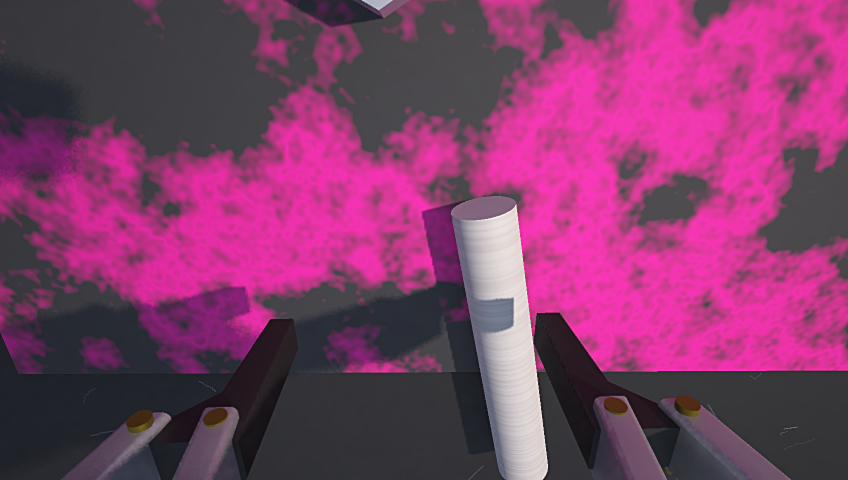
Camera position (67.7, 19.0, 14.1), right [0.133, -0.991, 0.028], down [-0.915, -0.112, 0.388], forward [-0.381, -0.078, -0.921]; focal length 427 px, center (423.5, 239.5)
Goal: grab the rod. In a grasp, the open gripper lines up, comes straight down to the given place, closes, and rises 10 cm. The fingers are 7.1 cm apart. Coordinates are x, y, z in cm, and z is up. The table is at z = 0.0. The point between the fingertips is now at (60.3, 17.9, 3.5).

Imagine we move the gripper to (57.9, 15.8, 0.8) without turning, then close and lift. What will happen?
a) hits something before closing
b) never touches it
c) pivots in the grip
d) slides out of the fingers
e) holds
e
